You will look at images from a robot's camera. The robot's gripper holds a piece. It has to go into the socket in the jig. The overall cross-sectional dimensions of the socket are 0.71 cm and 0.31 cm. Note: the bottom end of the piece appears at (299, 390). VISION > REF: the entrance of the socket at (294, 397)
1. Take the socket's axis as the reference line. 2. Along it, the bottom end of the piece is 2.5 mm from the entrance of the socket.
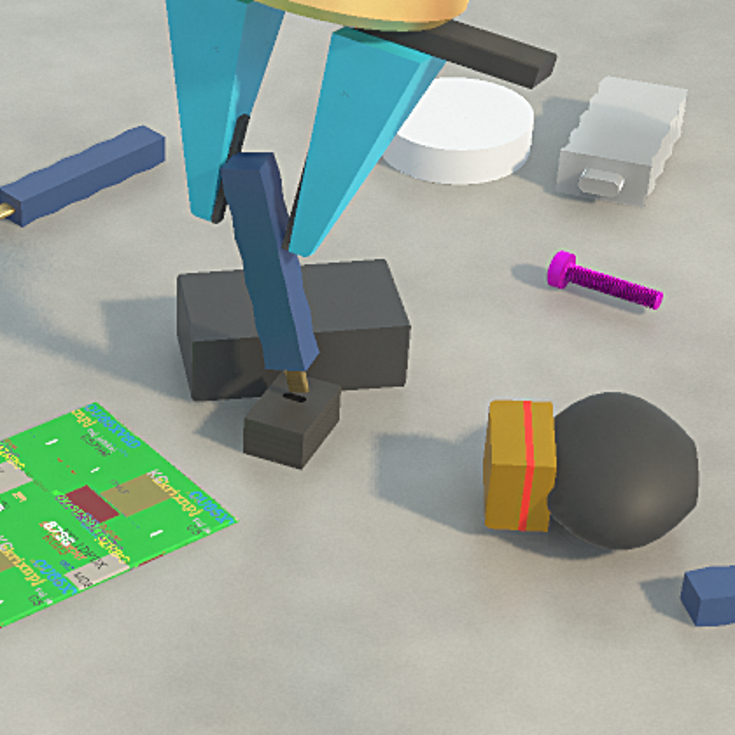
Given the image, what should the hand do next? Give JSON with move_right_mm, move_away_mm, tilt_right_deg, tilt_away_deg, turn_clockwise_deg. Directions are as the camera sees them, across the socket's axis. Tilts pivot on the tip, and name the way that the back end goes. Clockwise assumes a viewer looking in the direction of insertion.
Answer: {"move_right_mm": -1.3, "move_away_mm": 0.2, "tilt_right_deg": 13, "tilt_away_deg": -2, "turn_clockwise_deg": 0}
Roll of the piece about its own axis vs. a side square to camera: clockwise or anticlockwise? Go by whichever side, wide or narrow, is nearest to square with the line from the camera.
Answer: clockwise
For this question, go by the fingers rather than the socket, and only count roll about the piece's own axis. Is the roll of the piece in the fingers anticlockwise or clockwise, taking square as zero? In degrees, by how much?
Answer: Can't tell exactly from this view: probably between 14 deg clockwise and 19 deg anticlockwise. A closer look or another angle would help.
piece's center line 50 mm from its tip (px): (264, 238)
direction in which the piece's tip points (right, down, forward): [0.27, 0.77, 0.58]
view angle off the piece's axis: 58 deg
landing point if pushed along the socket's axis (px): (298, 398)
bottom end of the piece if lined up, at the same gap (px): (294, 390)
